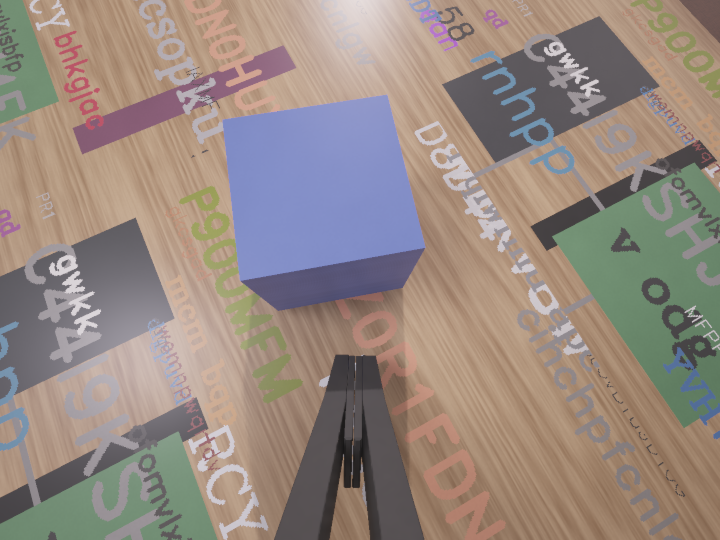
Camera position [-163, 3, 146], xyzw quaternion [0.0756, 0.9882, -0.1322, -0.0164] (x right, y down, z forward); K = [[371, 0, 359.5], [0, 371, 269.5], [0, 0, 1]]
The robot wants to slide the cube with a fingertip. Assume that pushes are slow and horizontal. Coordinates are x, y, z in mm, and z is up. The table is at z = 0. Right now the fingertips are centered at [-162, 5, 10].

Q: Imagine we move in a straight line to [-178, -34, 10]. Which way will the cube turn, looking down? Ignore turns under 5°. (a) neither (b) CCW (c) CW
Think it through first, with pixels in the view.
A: The push goes from [355, 377] to [379, 265].
In the view, it goes mostly up.
The center of mass is at [325, 216]. Projected to the push's height, it's at [328, 232].
The push's line passes right of the center of mass.
Pushing up, right of the center of mass, turns it counterclockwise.
Answer: b
